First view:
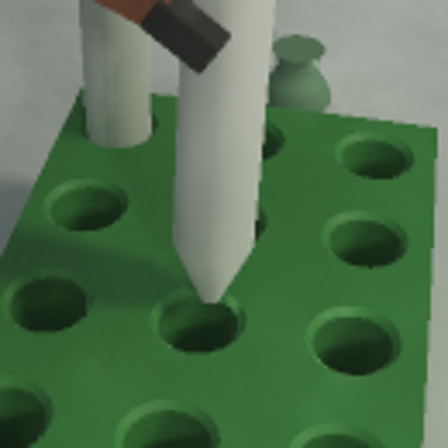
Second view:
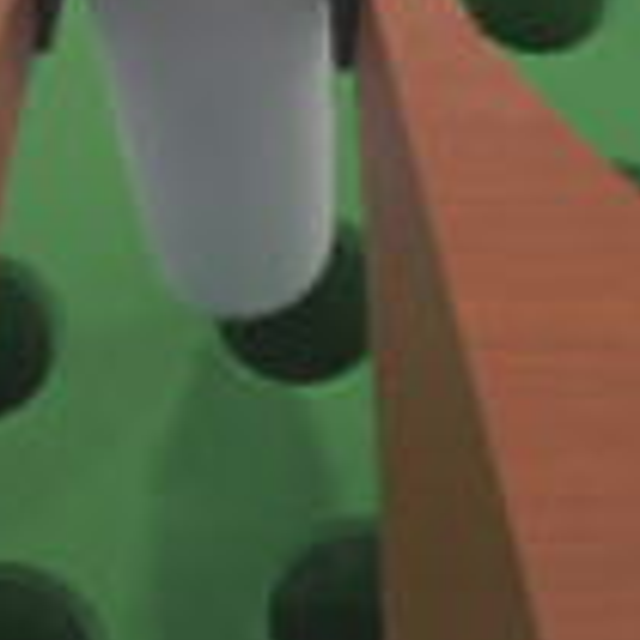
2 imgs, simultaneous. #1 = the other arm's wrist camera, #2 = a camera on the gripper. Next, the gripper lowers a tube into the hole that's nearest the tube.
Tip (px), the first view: (209, 297)
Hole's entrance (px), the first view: (198, 319)
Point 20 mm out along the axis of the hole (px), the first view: (198, 261)
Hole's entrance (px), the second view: (301, 301)
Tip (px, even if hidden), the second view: (245, 290)
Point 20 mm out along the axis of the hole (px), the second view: (317, 241)
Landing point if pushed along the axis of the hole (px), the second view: (244, 295)
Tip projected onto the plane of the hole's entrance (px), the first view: (209, 302)

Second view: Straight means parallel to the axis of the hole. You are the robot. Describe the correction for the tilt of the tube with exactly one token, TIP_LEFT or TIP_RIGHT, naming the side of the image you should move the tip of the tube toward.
TIP_LEFT

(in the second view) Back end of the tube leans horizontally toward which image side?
Left

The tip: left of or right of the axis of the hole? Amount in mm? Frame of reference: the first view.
3.0 mm right

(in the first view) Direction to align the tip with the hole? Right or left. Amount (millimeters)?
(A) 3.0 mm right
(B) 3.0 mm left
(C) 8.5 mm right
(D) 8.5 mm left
B

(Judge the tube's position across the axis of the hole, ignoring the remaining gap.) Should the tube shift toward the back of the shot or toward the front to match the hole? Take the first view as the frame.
Toward the front
